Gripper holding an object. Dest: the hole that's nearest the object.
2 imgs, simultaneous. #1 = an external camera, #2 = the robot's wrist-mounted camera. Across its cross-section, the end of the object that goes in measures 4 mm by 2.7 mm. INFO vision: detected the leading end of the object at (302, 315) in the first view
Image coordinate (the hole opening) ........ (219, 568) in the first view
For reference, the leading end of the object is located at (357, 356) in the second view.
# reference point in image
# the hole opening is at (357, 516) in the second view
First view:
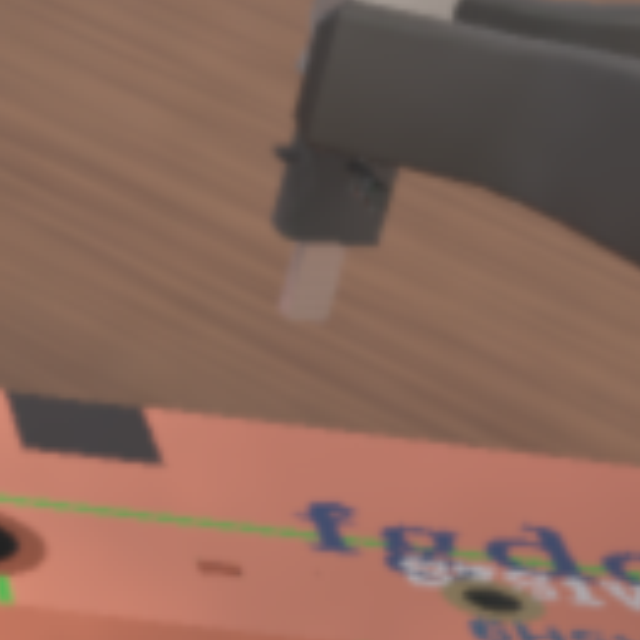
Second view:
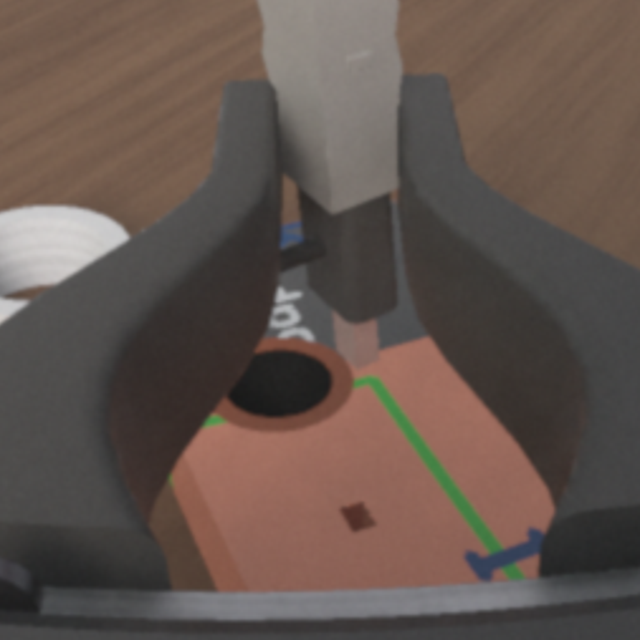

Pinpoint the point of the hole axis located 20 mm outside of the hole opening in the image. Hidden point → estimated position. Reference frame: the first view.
(268, 376)

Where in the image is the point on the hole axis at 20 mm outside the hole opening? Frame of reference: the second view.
(352, 392)

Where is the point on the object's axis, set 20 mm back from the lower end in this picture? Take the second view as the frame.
(343, 197)

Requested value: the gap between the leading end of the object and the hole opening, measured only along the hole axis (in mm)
26.4 mm

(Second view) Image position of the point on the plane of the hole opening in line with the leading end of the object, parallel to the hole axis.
(364, 526)

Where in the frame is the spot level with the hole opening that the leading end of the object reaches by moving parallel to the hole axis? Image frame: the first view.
(237, 570)

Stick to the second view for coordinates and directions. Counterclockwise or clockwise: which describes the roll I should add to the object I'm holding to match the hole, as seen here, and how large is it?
Clockwise, 9.6°.

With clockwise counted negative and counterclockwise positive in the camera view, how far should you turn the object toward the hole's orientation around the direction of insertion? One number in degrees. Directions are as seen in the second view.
-9.6°

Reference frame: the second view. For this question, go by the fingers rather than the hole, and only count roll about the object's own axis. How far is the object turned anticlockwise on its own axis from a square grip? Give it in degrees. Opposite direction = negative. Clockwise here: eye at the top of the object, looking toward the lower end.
30.5

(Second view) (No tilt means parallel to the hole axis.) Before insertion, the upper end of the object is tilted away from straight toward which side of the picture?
Left

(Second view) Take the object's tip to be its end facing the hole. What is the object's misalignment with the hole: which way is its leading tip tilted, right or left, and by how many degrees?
Right, 2.4 degrees

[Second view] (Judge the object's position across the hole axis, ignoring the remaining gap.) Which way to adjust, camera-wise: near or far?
Far.

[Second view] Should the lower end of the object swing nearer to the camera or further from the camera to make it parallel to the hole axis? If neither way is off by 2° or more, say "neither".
neither

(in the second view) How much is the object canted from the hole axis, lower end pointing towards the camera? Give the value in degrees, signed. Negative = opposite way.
-1.0
